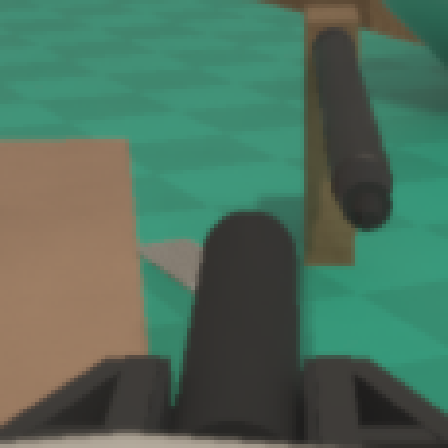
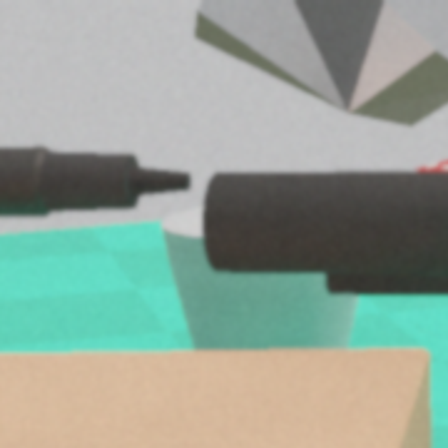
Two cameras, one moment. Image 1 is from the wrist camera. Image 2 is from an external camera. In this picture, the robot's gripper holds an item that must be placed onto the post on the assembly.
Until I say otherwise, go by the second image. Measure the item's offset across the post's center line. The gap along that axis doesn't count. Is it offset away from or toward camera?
Toward
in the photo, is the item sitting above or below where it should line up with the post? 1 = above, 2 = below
2
